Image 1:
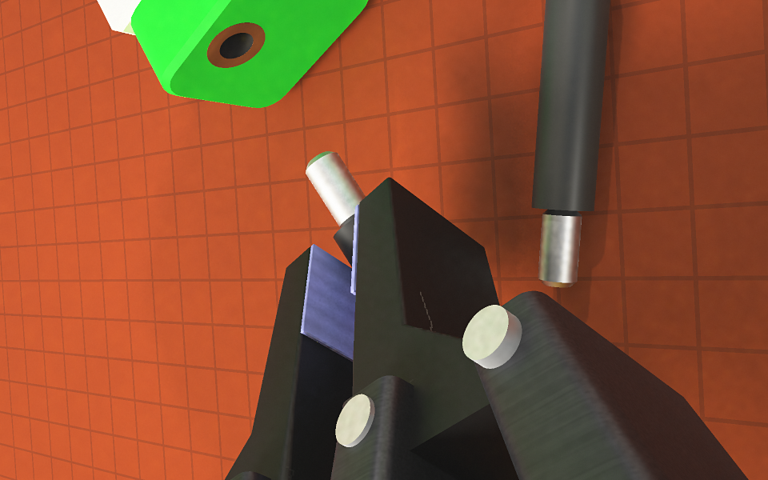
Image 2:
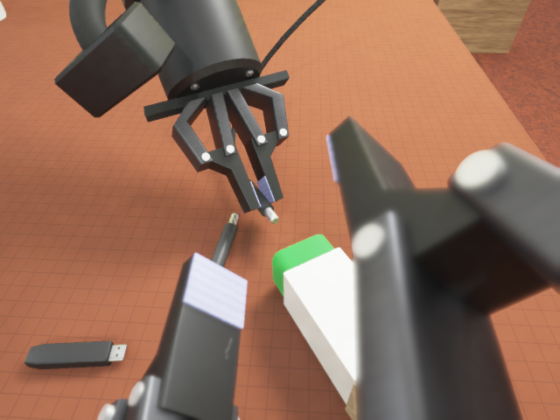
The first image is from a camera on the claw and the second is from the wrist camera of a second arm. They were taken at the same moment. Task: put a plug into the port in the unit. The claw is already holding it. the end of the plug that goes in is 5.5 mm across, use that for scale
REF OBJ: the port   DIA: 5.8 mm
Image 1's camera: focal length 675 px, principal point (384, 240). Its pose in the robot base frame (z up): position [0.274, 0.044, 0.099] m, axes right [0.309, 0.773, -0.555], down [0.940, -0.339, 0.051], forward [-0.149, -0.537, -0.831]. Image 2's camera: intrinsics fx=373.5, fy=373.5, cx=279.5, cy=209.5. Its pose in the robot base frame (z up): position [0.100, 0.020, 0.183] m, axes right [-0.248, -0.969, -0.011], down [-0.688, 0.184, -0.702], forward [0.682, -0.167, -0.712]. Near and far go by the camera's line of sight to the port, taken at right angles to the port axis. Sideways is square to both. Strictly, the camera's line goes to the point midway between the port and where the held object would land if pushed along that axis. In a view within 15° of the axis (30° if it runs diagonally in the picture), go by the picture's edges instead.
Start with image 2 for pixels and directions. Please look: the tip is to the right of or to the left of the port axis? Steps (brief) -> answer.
Tip at (275, 220), port at (301, 248)
Gap along the axis ≈ 25.0 mm
Pushed straight in, it lands at (296, 250)
Its miss has a component of 4.8 px to the left
Scale that way ≈ 1.83 px/mm
Offset = 4.8 / 1.83 = 2.6 mm
Answer: Left
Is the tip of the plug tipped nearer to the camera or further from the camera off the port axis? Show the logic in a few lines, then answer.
Tip at (275, 220)
20 mm back along its center line: (261, 203)
If it were straight, that would be at (260, 200)
The difference has a component of 2.9 px further from the camera
At about 1.06 px/mm, that's 2.9 / 1.06 = 2.7 mm
Its rear end leans asin(2.7 / 20) = 8° that way, so its tip points nearer to the camera
Answer: Nearer
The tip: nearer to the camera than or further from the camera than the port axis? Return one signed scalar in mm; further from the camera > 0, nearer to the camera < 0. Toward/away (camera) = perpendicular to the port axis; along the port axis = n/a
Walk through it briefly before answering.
Image 2: tip at (275, 220), port at (301, 248)
Image 1: tip at (318, 159), port at (236, 45)
Let g be the gap along the axis, d the offset away from image 2's camera, and s the offset to the right in image 2
s ≈ -2.6 mm
In image 2 it looks 22.3 mm out along the axis: 0.85 g - 0.52 d = 22.3
In image 1 it looks 18.9 mm out along the axis: 0.81 g + 0.57 d + 0.1 s = 18.9
Solving: g = 25.0 mm, d = -2.0 mm
Answer: -2.0
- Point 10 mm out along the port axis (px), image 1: (264, 94)
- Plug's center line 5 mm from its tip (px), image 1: (337, 187)
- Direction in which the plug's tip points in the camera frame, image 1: [-0.54, -0.83, 0.14]
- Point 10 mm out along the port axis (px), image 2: (292, 236)
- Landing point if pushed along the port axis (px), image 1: (244, 30)
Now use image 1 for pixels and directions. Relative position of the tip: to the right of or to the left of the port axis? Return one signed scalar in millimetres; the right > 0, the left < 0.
2.3
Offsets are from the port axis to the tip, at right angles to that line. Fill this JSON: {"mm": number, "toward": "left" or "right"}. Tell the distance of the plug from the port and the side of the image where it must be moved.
{"mm": 2.3, "toward": "left"}
